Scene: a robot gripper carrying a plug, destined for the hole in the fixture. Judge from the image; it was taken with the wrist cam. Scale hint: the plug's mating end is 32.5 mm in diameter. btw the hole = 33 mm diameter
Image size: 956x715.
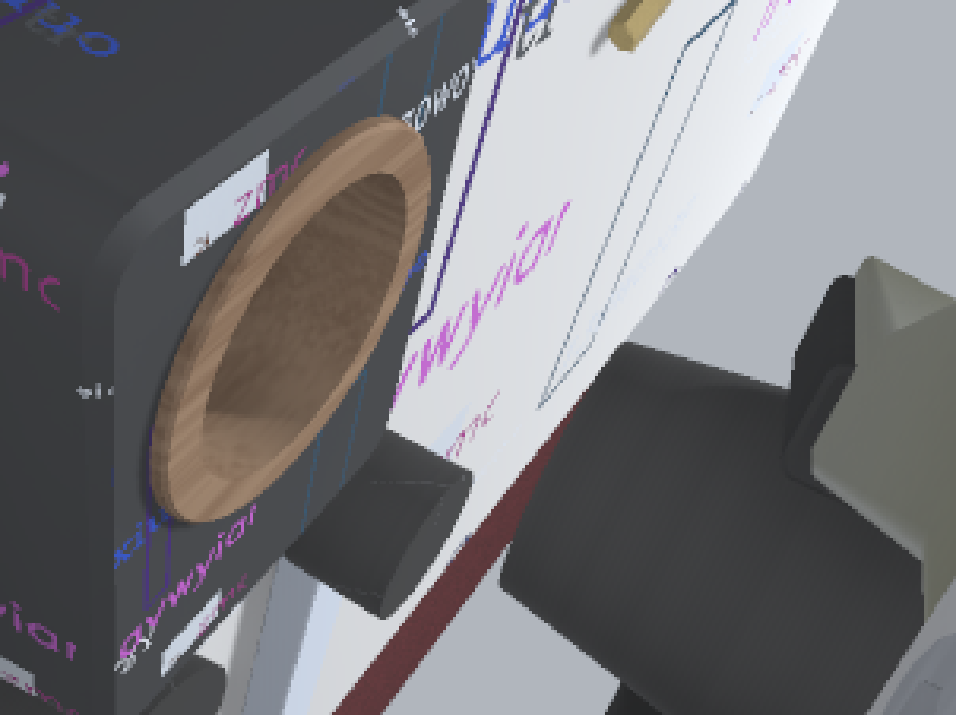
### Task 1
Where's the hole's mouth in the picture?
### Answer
(310, 331)
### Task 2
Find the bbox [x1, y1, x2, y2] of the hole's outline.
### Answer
[200, 174, 406, 481]
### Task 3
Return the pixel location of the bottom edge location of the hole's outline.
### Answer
(222, 482)
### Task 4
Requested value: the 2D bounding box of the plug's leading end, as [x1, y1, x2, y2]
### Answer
[499, 340, 629, 588]
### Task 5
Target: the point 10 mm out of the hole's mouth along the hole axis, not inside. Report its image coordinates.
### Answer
(404, 385)
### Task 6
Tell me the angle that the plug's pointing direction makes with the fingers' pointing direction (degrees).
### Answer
84°
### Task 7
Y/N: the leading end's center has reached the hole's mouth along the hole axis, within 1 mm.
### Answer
no
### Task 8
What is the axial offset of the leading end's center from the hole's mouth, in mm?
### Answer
27.8 mm
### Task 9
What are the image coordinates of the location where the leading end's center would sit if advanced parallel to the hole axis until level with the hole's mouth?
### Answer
(287, 303)
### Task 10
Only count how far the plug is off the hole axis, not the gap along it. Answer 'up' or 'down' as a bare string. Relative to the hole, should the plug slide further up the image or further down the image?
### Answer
down
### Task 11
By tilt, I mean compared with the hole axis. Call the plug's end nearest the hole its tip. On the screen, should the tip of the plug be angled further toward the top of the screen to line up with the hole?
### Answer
Yes
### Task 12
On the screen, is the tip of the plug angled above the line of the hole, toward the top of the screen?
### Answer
No
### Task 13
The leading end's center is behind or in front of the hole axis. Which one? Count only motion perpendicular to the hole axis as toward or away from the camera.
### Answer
in front
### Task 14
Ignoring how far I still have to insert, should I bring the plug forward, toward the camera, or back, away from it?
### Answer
I should bring it back.
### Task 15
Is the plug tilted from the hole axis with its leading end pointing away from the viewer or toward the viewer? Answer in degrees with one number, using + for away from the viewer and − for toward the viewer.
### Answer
0
